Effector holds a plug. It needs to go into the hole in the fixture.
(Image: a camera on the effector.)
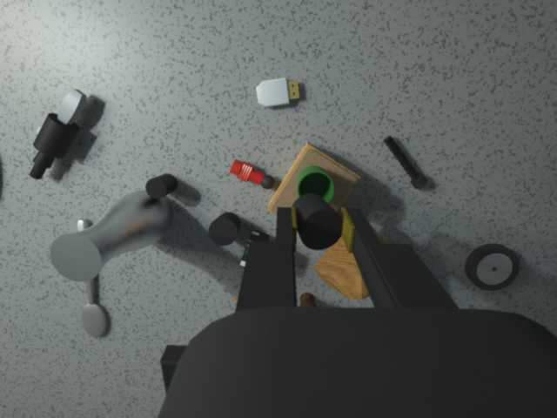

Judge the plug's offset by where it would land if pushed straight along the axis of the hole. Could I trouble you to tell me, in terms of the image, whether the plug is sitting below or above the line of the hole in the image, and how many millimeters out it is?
Below, 6 mm
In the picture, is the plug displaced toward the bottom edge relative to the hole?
Yes
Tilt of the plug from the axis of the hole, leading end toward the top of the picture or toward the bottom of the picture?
up
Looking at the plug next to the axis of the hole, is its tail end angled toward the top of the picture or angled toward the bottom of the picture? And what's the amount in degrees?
down, 12 deg
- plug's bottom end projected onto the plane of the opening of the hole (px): (306, 198)
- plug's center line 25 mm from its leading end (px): (322, 230)
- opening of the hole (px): (315, 189)
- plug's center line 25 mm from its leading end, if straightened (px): (310, 222)
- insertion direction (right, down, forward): [0.04, -0.26, 0.96]
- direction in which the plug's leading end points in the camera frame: [-0.23, -0.44, 0.86]
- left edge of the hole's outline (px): (298, 189)
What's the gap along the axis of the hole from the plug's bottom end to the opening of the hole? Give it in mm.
Unclear when looking along the axis: about 30 to 54 mm. A look from the side would help.
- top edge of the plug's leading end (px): (309, 193)
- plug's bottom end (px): (308, 210)
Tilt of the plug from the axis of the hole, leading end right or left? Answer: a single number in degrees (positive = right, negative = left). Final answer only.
-16
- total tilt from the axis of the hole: 20 deg
